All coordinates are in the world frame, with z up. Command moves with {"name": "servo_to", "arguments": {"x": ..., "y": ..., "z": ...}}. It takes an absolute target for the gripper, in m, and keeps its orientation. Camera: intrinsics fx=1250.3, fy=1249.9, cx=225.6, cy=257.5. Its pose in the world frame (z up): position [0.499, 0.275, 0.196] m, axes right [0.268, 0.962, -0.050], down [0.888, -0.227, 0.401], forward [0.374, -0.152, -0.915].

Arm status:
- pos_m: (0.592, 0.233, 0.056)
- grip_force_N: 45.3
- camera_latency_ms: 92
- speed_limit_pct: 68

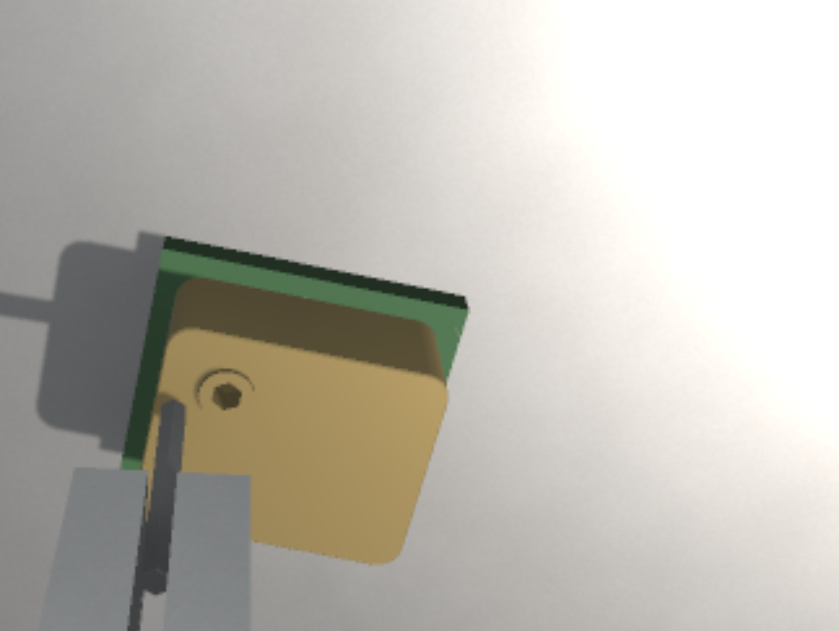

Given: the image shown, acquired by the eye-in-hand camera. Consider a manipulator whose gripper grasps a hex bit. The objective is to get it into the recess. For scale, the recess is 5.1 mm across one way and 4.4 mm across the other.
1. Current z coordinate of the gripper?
0.056
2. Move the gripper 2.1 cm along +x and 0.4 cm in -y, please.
{"name": "servo_to", "arguments": {"x": 0.613, "y": 0.229, "z": 0.056}}
